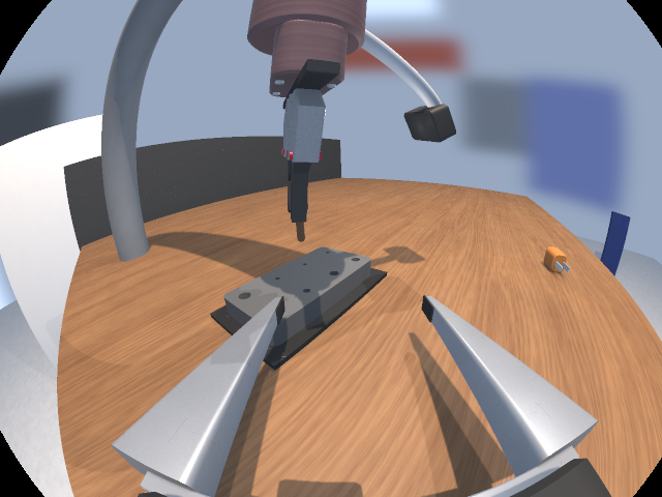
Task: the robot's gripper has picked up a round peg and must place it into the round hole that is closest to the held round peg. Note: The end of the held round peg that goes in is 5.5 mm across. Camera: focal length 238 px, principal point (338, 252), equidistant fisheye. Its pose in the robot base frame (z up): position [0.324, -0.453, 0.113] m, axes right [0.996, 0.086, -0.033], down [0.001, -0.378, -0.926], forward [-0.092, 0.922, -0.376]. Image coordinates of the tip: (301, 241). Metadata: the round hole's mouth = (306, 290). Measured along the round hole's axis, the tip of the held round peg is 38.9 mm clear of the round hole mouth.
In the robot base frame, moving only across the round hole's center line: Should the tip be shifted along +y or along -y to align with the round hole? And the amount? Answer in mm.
0.0 mm
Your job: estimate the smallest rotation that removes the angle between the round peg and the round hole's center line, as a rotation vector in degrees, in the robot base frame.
[0, 0, 0]
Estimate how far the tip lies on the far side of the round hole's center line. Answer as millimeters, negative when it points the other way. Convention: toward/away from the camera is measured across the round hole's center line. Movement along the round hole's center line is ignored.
0.0
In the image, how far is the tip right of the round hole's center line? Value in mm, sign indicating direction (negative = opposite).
-0.1
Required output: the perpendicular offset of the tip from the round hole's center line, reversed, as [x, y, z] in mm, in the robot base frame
[0.1, 0.0, 0.0]
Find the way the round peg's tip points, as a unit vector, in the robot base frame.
[0.00, 0.01, -1.00]
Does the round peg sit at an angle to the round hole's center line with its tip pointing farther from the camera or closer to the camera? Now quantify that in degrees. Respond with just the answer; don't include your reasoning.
0°
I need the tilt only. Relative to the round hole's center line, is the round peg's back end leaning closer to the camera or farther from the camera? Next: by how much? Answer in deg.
0°
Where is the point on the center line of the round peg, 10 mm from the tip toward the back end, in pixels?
(300, 227)
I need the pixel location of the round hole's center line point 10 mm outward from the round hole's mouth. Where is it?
(305, 279)
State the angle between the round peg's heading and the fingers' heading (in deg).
7
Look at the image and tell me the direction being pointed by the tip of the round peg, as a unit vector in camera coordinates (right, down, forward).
[0.03, 0.92, 0.38]
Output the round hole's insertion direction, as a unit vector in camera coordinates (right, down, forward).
[0.03, 0.93, 0.38]
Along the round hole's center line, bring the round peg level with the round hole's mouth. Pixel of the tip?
(306, 290)
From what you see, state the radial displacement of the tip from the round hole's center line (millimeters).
0.1
